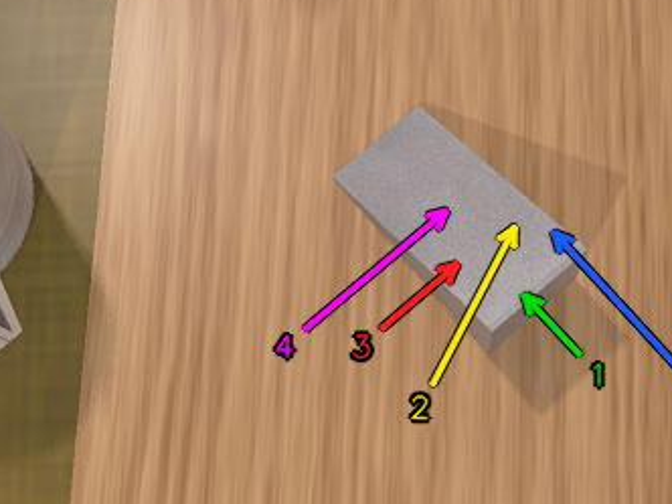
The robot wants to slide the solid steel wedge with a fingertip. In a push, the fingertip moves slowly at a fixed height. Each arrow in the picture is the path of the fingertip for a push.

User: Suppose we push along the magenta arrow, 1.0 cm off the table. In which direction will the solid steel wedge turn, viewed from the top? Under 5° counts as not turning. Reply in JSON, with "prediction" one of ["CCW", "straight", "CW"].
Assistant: {"prediction": "CW"}
